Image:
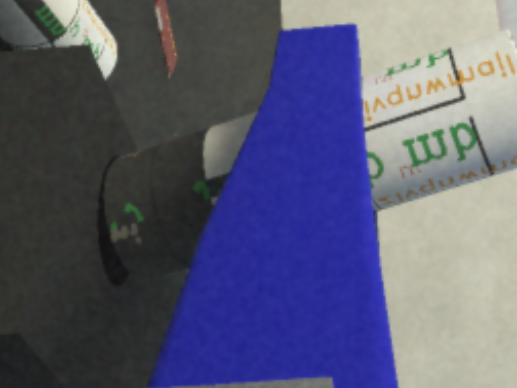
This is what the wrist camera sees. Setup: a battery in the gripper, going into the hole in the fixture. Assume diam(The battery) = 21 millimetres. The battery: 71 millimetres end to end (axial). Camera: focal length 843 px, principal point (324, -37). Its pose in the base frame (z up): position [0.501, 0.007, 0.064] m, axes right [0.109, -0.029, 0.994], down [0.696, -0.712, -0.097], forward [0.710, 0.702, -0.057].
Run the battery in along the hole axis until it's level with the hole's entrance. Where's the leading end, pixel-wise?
(118, 219)
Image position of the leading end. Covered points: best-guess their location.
(133, 218)
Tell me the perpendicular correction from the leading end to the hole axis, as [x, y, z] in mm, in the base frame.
[0.0, 0.0, 0.0]
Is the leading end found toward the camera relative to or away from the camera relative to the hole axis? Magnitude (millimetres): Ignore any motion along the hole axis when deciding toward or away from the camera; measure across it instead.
0.0 mm
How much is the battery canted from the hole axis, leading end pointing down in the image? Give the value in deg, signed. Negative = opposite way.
+12
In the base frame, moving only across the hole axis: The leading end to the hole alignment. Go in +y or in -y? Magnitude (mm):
0.0 mm
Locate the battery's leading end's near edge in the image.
(104, 223)
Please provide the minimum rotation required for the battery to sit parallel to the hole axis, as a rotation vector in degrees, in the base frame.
[6, 14, 0]
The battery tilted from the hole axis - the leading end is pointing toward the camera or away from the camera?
away
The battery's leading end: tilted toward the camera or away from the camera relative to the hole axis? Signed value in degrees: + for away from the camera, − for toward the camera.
+9
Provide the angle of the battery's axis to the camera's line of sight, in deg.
64
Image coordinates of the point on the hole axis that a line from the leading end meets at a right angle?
(133, 218)
